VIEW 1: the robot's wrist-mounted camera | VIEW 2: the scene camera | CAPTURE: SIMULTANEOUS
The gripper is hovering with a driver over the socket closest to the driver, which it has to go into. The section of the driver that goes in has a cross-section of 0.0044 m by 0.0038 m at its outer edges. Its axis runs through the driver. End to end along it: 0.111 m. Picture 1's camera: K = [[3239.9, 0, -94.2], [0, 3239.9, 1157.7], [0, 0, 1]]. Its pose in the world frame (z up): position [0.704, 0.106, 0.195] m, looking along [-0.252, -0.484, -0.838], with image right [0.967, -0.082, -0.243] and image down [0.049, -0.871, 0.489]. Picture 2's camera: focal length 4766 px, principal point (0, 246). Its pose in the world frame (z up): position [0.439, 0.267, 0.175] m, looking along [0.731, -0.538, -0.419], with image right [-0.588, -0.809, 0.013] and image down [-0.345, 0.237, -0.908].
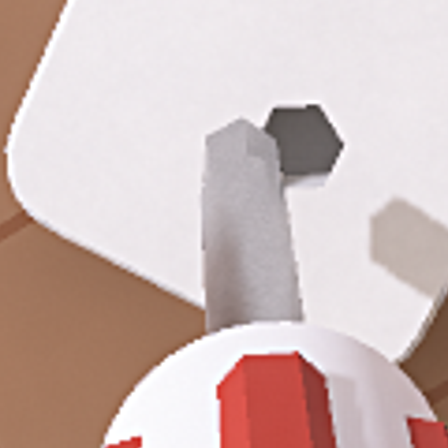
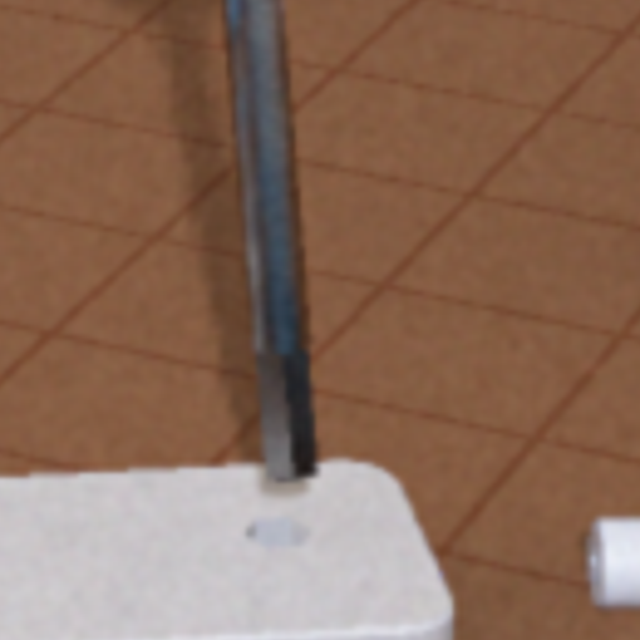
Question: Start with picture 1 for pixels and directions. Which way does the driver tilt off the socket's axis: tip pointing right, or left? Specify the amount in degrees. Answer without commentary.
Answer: left, 10°
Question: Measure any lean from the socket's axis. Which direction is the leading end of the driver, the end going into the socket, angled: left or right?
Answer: left
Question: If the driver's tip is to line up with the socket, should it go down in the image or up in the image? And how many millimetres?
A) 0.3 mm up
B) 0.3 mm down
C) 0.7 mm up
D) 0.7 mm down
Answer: D
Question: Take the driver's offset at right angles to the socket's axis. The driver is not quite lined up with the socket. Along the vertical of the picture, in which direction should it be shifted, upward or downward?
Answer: Downward
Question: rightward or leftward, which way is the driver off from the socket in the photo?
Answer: leftward
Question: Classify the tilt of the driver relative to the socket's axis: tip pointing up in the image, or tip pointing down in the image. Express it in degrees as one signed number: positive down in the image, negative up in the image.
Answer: 1
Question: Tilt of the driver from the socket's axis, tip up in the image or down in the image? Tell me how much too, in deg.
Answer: down, 1°
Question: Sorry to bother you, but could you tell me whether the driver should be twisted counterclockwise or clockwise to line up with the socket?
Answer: Clockwise
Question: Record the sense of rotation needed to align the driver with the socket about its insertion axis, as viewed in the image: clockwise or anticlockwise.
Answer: clockwise
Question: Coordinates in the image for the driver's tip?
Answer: (238, 157)
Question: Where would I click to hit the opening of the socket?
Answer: (298, 147)
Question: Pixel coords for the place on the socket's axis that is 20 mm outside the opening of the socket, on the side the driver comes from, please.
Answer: (242, 236)
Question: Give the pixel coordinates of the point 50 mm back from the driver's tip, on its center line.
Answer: (264, 416)
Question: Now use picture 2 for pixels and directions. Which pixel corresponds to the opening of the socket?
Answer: (278, 532)
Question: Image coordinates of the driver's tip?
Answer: (292, 474)
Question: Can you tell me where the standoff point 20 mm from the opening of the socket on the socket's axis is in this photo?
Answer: (288, 288)
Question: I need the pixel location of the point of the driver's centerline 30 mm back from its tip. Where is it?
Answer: (258, 78)
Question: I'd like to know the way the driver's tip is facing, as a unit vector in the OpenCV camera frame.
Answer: [0.10, 0.95, 0.29]
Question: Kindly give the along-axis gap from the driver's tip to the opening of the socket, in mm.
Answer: 6.1 mm
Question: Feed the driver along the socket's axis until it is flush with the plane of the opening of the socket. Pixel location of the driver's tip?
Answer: (289, 548)
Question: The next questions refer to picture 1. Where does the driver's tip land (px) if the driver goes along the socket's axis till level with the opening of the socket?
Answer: (256, 132)
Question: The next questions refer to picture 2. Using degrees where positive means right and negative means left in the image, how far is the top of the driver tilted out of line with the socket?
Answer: -7°
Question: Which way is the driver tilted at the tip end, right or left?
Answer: Right
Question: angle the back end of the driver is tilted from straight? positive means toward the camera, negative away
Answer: -8°
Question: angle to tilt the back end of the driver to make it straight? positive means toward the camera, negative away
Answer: +8°
